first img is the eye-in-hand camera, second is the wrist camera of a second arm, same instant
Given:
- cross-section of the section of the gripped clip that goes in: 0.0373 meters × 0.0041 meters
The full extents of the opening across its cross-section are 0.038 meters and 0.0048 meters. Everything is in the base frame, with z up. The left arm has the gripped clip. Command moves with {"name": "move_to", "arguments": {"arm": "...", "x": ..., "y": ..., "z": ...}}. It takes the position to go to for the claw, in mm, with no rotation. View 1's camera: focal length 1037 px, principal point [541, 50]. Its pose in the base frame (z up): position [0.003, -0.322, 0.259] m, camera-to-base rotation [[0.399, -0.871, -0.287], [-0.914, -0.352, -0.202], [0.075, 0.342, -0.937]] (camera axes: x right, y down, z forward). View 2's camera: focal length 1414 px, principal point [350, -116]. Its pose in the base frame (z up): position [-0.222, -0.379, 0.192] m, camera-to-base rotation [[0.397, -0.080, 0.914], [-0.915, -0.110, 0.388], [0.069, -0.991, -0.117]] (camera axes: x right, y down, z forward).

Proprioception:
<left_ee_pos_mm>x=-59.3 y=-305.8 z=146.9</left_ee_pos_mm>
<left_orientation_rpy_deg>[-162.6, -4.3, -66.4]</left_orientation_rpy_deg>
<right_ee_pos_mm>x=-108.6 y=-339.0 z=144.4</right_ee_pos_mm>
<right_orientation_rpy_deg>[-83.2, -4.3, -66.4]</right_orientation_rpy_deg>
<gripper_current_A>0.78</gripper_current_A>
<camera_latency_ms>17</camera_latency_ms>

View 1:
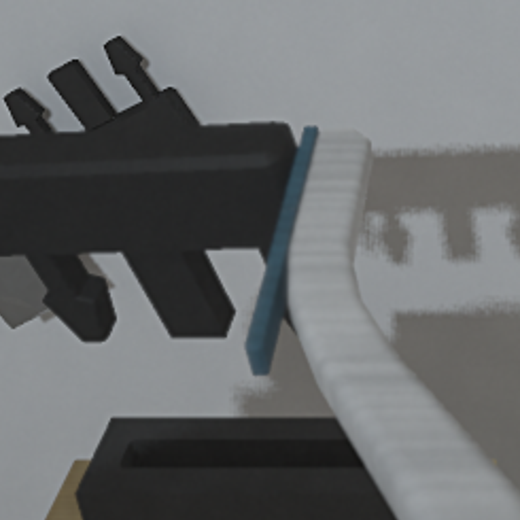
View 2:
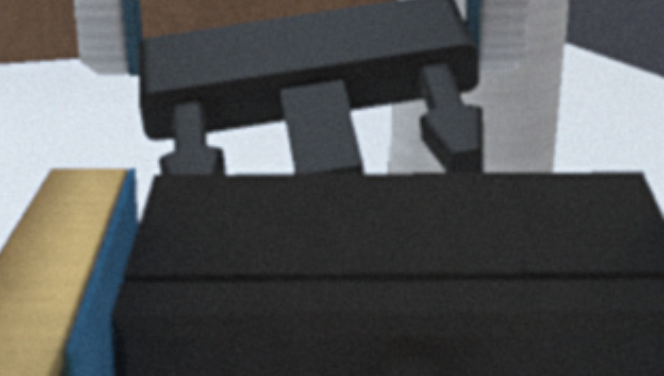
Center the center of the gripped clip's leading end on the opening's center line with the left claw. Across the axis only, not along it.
{"name": "move_to", "arguments": {"arm": "left", "x": -57.3, "y": -311.6, "z": 151.2}}

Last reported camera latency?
17 ms
